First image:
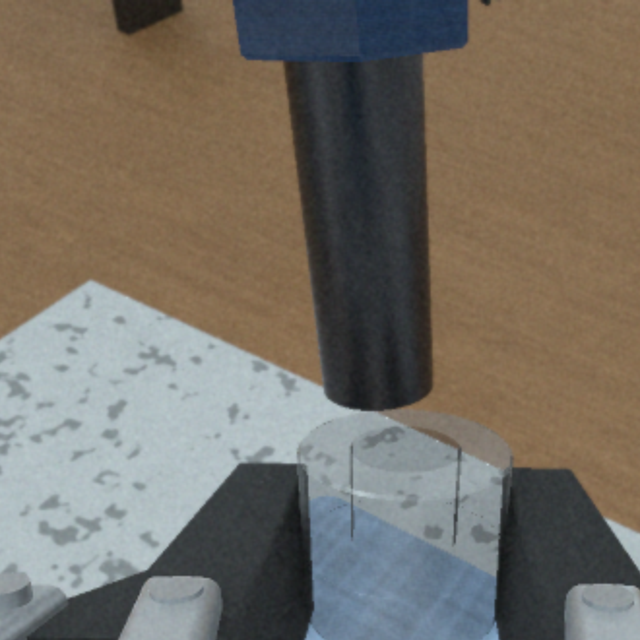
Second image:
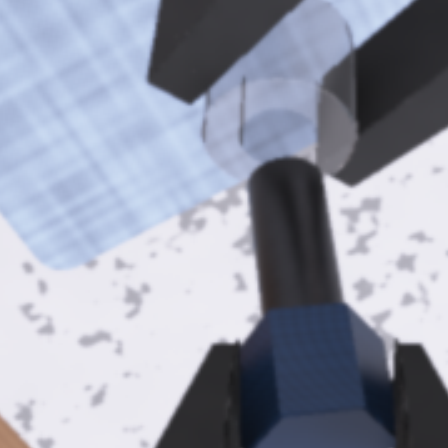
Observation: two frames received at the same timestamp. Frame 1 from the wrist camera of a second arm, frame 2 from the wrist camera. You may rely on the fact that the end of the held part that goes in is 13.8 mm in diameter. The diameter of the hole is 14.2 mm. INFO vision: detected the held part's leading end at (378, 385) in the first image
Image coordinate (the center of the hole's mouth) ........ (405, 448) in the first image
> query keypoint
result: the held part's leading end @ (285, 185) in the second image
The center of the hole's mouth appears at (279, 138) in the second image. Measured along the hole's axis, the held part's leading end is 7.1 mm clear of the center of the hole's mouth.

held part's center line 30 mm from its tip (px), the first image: (357, 112)
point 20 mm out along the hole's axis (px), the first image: (409, 285)
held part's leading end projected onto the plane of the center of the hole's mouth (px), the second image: (286, 155)
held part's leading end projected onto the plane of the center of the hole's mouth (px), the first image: (378, 438)
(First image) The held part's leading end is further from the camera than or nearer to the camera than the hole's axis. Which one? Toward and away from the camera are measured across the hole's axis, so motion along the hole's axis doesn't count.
further
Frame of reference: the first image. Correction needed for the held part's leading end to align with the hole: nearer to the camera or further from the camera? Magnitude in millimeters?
nearer, 3.0 mm
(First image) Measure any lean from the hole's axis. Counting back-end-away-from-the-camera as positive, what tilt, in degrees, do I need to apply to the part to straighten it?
6 degrees
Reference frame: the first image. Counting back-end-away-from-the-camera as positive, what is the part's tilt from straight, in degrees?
-6 degrees
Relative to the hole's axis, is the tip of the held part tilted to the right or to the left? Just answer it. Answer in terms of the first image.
right
